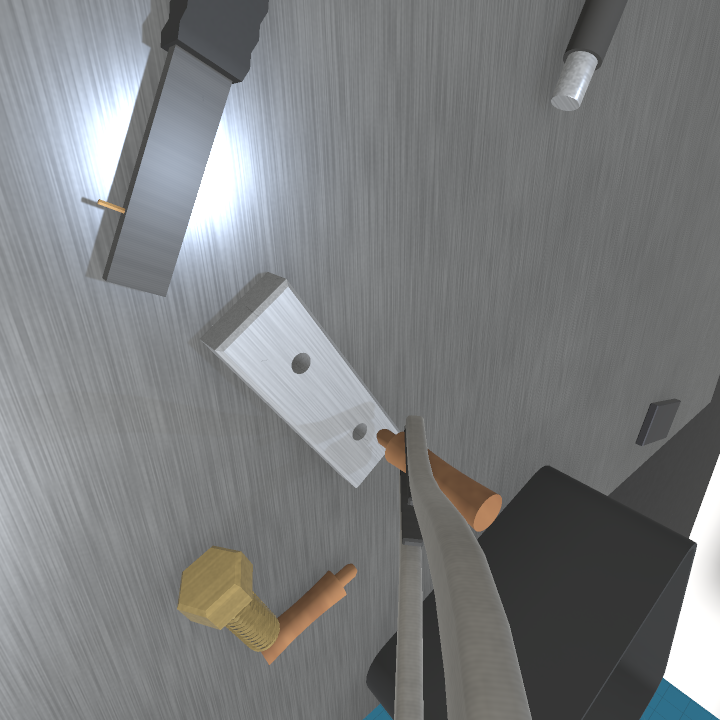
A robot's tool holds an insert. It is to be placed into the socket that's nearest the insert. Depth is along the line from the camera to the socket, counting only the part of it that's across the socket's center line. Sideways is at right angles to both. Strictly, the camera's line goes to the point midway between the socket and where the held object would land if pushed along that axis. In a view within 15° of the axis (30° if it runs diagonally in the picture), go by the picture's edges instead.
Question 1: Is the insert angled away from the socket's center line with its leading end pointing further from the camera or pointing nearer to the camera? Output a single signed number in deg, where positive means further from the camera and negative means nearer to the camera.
0.1

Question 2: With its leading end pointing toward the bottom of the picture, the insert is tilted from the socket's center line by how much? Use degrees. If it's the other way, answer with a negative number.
-2.3

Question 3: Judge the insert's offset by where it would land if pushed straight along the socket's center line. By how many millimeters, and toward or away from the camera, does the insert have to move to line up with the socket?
3 mm toward the camera.

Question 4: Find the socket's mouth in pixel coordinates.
(359, 431)

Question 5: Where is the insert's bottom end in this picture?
(380, 434)

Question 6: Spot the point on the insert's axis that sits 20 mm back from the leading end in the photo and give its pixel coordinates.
(434, 474)

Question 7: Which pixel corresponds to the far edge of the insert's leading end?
(383, 436)

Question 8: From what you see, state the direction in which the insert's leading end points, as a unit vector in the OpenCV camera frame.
[-0.60, -0.35, 0.72]

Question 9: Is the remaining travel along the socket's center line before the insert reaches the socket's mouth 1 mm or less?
No

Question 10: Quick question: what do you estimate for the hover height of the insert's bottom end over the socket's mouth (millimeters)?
4

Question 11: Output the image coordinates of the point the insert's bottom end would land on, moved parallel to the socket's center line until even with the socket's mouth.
(371, 427)
